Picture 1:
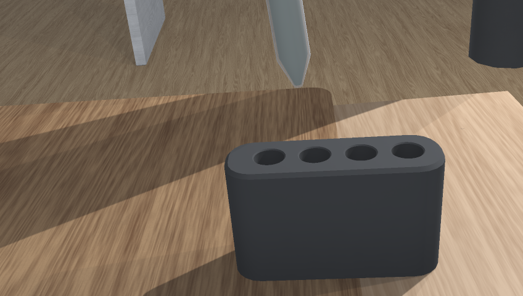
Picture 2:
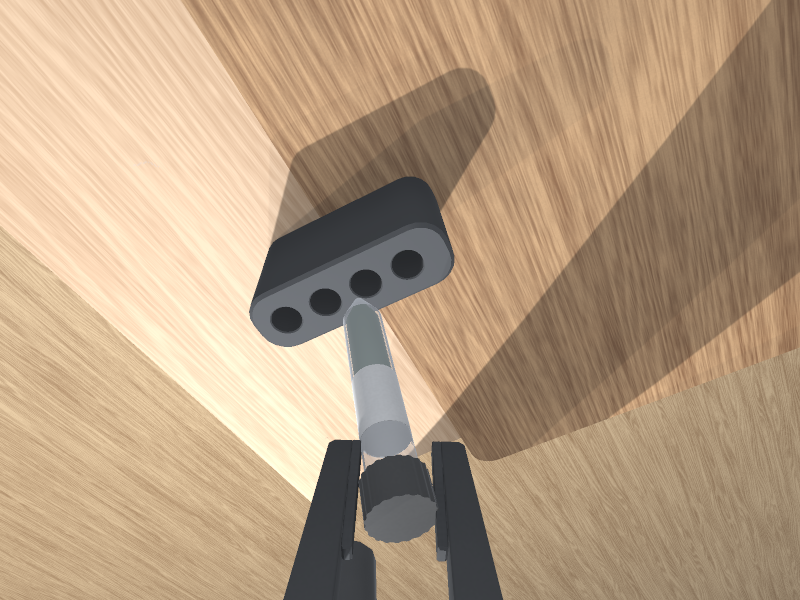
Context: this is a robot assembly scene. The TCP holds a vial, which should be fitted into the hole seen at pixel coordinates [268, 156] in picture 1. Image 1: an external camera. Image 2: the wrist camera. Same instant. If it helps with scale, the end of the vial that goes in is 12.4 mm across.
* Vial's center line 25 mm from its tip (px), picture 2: (367, 346)
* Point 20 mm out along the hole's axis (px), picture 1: (265, 113)
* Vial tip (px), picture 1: (298, 86)
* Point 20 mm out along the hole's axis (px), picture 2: (411, 290)
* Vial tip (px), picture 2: (358, 301)
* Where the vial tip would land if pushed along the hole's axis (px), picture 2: (359, 250)
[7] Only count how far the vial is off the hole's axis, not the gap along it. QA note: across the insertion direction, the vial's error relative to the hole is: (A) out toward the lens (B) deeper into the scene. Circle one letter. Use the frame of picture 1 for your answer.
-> A
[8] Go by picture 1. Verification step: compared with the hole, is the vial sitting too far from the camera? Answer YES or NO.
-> NO
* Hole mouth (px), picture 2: (407, 264)
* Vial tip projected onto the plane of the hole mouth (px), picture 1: (303, 173)
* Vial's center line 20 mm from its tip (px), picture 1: (289, 34)
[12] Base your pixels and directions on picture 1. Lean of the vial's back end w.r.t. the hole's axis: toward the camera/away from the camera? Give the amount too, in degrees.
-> Away, 2.6°
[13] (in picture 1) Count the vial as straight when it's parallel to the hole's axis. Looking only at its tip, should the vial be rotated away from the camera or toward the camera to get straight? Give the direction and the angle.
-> Away from the camera, 2.6°
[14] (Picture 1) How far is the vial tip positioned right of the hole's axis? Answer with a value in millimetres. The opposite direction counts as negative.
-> 14
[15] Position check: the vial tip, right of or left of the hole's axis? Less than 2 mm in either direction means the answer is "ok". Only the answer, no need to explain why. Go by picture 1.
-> Right
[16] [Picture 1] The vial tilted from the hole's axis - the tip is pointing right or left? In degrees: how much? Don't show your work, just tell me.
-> Right, 5.7°
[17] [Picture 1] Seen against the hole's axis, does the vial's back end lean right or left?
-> Left
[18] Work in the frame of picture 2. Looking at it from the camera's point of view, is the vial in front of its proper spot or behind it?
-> front
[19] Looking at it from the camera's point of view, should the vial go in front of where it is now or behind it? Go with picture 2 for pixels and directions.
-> behind
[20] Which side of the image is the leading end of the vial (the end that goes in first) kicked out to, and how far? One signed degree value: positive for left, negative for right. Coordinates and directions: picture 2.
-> 6.3°
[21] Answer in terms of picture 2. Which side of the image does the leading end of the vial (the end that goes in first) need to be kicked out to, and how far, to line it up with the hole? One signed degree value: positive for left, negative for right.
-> -6.3°
